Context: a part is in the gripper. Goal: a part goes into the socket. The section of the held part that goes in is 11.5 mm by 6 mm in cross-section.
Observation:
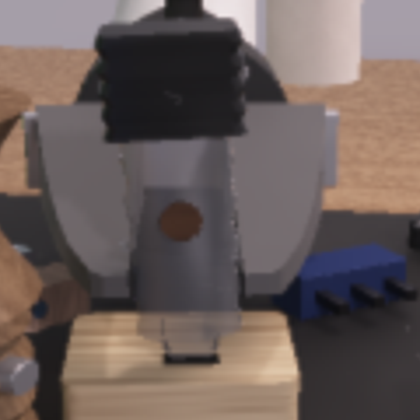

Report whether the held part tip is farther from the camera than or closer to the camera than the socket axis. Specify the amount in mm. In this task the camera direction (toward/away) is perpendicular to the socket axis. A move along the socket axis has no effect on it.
Closer, 3 mm

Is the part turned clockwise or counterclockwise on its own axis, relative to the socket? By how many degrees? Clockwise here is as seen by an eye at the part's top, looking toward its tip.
Can't tell exactly from this view: probably between 15 degrees clockwise and 15 degrees counterclockwise. I'd look again from closer, or from another side.

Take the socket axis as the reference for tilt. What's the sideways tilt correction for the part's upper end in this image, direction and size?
Right, 3°

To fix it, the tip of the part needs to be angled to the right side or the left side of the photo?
It needs to be angled to the left side.

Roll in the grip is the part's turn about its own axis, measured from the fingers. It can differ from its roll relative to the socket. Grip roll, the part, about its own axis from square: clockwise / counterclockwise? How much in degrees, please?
Unclear from this view: somewhere between 22 degrees clockwise and 9 degrees counterclockwise. I'd look again from closer, or from another side.

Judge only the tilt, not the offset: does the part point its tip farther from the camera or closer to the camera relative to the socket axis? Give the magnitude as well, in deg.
Farther, 6 degrees
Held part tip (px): [191, 351]
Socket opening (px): [191, 359]
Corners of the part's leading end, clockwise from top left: [170, 348], [212, 345], [213, 355], [170, 358]
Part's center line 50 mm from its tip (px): [175, 125]
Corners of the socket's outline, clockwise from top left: [163, 353], [219, 352], [220, 364], [162, 365]
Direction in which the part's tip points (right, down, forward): [0.03, 0.90, 0.44]
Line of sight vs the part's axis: 61 degrees
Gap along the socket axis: 3 mm
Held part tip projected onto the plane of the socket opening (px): [191, 364]
